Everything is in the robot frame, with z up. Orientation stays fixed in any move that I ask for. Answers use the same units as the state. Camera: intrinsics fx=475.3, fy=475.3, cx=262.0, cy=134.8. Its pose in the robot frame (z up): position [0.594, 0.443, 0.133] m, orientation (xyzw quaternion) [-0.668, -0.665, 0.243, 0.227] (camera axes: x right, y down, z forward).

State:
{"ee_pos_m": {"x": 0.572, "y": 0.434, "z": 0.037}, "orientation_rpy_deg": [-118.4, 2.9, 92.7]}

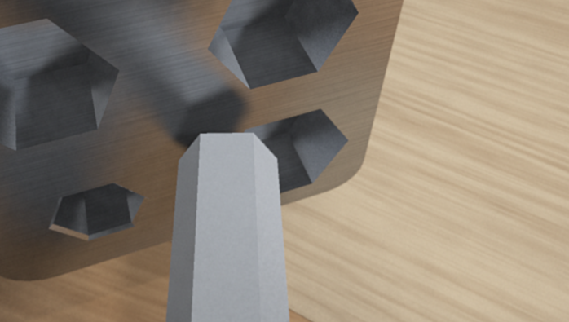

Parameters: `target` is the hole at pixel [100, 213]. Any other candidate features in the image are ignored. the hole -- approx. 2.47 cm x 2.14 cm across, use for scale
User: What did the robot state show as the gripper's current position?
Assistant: {"x": 0.572, "y": 0.434, "z": 0.037}
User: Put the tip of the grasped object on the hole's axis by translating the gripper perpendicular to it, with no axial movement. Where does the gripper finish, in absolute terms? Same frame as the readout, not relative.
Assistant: {"x": 0.584, "y": 0.400, "z": 0.020}
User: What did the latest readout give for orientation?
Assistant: [-118.4, 2.9, 92.7]
